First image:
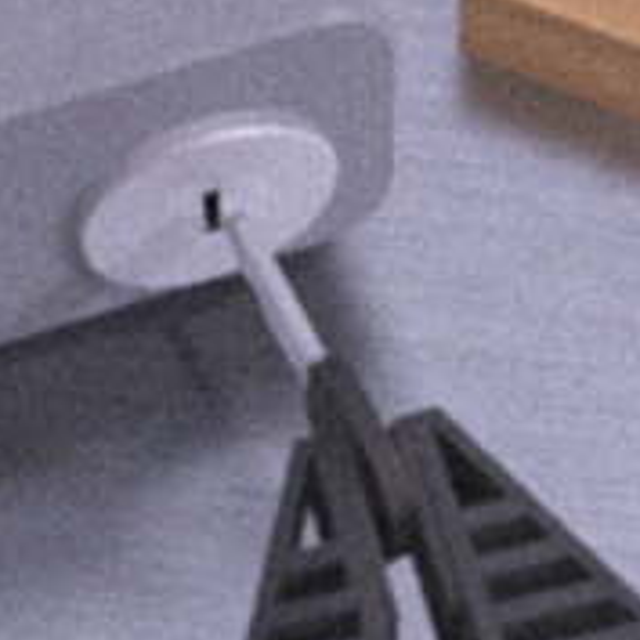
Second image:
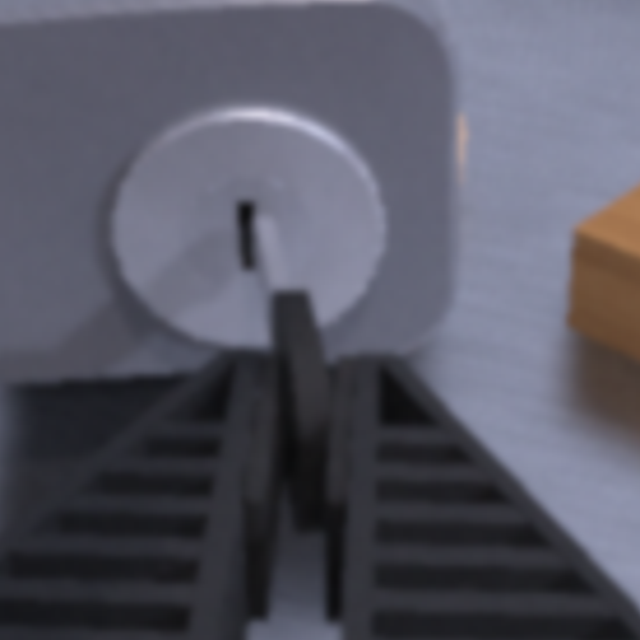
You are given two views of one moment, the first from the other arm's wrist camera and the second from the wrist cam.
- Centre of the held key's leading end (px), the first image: (231, 220)
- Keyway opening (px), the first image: (212, 211)
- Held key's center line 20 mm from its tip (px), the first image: (309, 365)
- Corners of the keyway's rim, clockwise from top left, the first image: (201, 193), (219, 188), (223, 229), (205, 234)
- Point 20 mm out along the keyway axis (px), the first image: (268, 364)
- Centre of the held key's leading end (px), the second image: (261, 239)
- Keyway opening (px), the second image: (248, 236)
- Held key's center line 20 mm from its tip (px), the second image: (284, 339)
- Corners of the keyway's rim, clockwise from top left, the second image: (235, 201), (255, 200), (260, 270), (241, 271)
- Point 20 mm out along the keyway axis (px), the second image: (244, 337)
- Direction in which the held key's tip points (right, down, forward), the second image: [-0.19, -0.66, 0.73]
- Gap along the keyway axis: 2 mm
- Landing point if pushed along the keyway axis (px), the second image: (261, 228)
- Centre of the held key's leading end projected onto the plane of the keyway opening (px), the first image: (225, 203)
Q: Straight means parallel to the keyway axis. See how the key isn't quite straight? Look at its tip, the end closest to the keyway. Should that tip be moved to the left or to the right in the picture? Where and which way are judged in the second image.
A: Right
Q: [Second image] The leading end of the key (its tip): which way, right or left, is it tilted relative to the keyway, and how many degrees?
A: Left, 6.9°
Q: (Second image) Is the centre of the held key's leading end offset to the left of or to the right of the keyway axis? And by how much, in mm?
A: 2 mm right
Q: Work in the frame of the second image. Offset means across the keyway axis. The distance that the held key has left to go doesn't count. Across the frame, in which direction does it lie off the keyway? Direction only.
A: right
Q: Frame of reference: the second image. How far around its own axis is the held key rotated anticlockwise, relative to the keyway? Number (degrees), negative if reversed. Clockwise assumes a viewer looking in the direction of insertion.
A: -2.4
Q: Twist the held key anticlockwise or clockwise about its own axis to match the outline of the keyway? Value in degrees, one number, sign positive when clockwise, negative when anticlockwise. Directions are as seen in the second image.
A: -2.4
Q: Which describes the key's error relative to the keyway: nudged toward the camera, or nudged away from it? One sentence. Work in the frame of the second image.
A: It's nudged toward the camera.
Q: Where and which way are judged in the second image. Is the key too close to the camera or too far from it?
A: Too close
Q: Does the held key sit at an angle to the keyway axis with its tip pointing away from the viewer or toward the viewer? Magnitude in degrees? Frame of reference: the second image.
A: 0.9° away
